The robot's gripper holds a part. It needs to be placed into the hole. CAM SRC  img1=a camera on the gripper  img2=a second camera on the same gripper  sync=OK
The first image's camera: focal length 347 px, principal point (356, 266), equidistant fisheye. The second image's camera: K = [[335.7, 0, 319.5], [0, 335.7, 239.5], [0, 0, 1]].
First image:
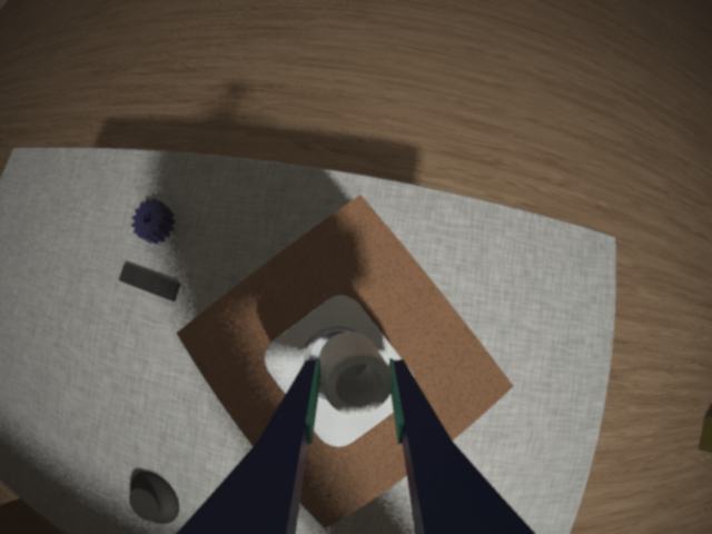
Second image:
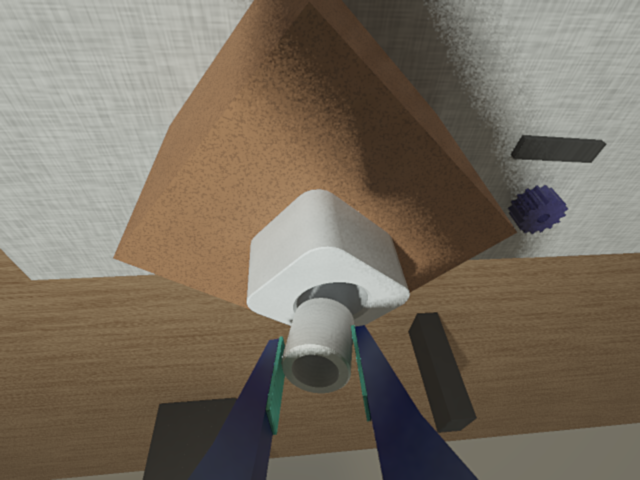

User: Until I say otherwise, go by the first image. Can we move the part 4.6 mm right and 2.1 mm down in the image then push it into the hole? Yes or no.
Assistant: No. That move goes the wrong way. Swing the part's back end 9.8 deg left and 19.0 deg up in the image, pivoting on its leading end. Shift the part 4.6 mm left and 2.1 mm down in the image. Then guide it straight in.
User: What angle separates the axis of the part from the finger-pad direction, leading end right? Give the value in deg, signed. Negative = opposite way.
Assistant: -9.9
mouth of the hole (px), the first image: (337, 364)
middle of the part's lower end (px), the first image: (348, 360)
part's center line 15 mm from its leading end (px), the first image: (354, 375)
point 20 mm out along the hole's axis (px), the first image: (335, 367)
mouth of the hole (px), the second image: (332, 305)
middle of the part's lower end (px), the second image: (323, 321)
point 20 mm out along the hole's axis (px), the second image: (338, 351)
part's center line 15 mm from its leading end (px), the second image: (318, 350)
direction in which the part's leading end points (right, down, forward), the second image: [0.13, -0.49, 0.86]
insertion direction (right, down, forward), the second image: [-0.09, -0.73, 0.68]
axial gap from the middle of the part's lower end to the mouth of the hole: 5.6 mm
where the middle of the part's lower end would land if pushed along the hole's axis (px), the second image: (322, 309)
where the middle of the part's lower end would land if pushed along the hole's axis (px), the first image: (348, 359)
